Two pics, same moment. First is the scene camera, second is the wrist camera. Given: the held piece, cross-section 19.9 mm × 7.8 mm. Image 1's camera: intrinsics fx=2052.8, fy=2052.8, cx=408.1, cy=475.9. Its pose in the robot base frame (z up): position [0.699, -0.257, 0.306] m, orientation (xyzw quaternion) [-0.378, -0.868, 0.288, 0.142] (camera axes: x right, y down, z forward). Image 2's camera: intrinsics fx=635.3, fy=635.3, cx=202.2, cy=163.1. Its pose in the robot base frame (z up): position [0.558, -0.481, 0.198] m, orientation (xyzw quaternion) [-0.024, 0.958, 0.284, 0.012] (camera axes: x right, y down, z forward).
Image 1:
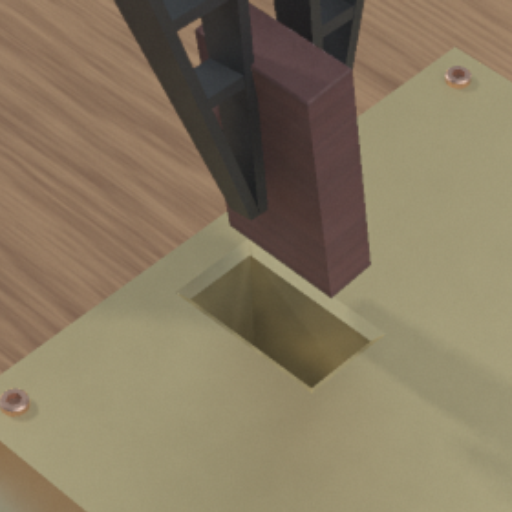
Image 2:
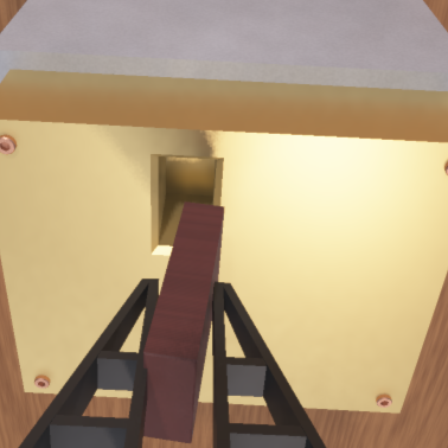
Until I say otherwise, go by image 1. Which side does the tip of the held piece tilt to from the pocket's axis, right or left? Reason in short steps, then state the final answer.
Tip at (299, 246)
30 mm back along its center line: (278, 93)
If it were straight, that would be at (296, 82)
The difference has a component of 18.1 px left
At about 7.89 px/mm, that's 18.1 / 7.89 = 2.3 mm
Its tail end leans asin(2.3 / 30) = 4° that way, so its tip points right
Answer: right
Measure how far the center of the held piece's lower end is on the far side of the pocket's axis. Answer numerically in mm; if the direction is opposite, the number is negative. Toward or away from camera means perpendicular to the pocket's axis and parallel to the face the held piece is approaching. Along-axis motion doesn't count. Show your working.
Image 1: tip at (299, 246), pocket at (279, 313)
Image 2: tip at (202, 243), pocket at (185, 208)
Let g be the gap along the axis, d the offset away from image 1's camera, and s the offset to the right in image 1
s ≈ 3.1 mm
In image 1 it looks 9.2 mm out along the axis: 0.67 g + 0.74 d - 0.01 s = 9.2
In image 2 it looks 6.6 mm out along the axis: 0.61 g - 0.6 d + 0.53 s = 6.6
Solving: g = 10.8 mm, d = 2.7 mm
Answer: 2.7
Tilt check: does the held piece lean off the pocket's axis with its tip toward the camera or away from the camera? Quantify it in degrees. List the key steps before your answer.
If it were straight, the held piece would be seen about 44° from end-on
It's seen about 40° from end-on
Its tail end leans 44 - 40 = 4° toward the camera, so its tip points away from the camera
Answer: 4° away
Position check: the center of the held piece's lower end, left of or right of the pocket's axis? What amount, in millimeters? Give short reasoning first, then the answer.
Tip at (299, 246), pocket at (279, 313)
Gap along the axis ≈ 10.8 mm
Pushed straight in, it lands at (300, 298)
Its miss has a component of 21.5 px right
Scale that way ≈ 7.02 px/mm
Offset = 21.5 / 7.02 = 3.1 mm
Answer: 3.1 mm right
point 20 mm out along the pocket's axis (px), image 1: (276, 213)
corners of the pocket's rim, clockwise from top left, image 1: (189, 292), (249, 247), (371, 334), (311, 381)
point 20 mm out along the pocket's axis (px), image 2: (179, 272)
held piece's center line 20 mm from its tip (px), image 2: (186, 315)
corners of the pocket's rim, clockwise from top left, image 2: (157, 160), (216, 163), (211, 252), (157, 249)
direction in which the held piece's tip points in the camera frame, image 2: [0.14, -0.53, 0.84]
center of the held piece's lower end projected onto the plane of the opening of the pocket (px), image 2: (204, 210)
